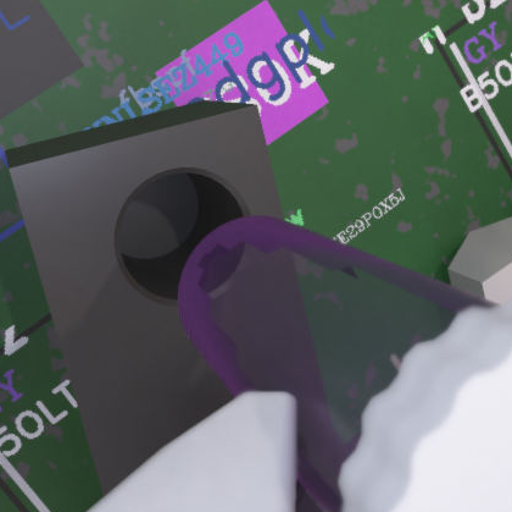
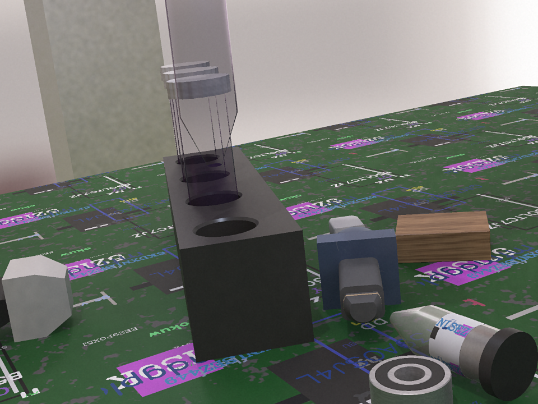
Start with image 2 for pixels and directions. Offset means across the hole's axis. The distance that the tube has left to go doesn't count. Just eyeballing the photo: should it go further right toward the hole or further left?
It should go further right.

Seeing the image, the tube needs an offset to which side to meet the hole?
The right

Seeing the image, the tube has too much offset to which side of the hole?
The left

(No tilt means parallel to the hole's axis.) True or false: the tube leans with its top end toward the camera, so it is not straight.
True

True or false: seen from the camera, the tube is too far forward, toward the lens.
False
